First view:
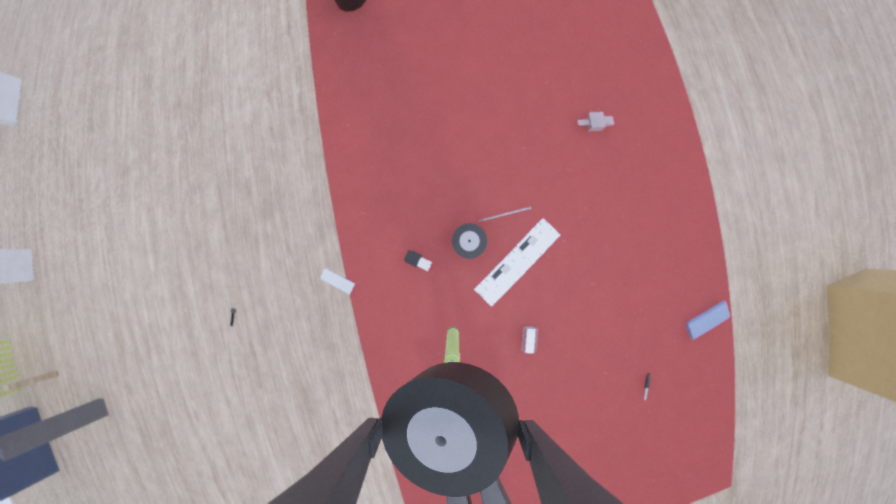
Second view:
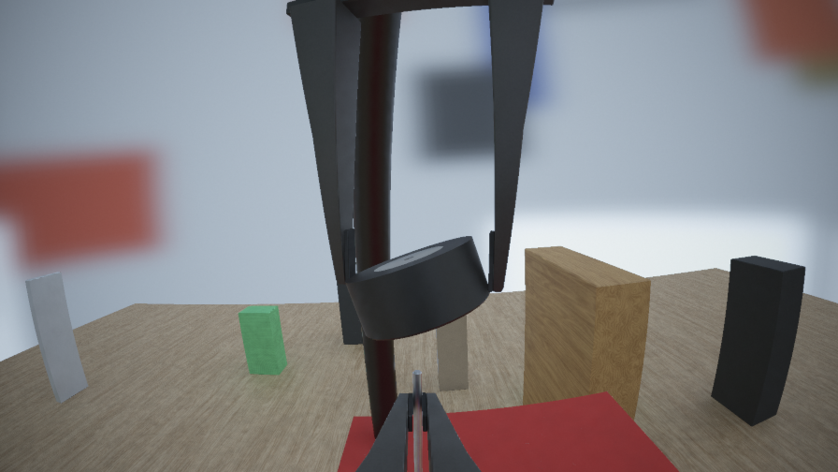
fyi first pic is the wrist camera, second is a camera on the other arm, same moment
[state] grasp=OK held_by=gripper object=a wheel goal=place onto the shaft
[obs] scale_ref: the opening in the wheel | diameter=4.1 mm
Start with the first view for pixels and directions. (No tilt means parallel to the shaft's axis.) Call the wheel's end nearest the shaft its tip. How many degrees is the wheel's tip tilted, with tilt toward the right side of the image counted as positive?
19°
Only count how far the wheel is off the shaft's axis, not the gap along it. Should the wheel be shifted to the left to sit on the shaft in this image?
Yes
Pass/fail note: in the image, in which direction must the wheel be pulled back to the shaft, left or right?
Left
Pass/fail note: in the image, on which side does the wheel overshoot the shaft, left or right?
Right
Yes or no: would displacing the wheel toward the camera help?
No
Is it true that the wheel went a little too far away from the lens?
No
